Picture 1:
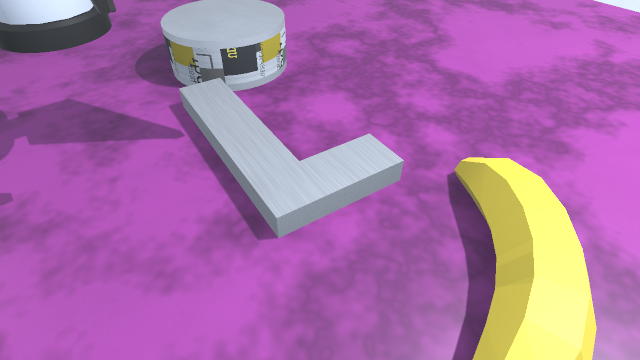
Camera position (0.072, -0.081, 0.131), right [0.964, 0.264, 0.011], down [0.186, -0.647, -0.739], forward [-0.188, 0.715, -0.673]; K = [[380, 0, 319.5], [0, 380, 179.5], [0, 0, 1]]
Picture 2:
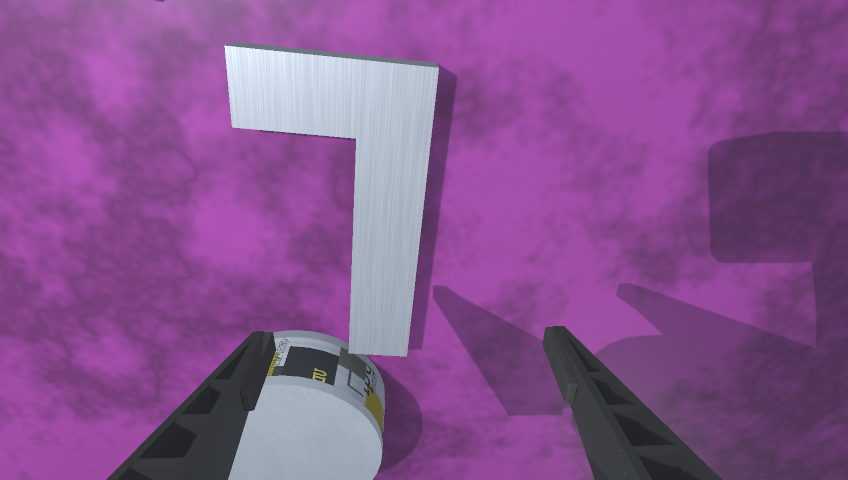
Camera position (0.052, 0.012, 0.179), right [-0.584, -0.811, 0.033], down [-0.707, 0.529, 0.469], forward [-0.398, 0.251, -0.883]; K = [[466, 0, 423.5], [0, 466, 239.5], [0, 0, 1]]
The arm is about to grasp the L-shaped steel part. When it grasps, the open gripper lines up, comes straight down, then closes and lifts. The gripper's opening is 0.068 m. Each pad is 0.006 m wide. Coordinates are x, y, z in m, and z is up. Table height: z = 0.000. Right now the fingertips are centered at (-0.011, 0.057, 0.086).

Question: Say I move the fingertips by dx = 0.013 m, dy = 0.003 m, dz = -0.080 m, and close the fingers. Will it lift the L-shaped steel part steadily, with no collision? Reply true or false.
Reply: true
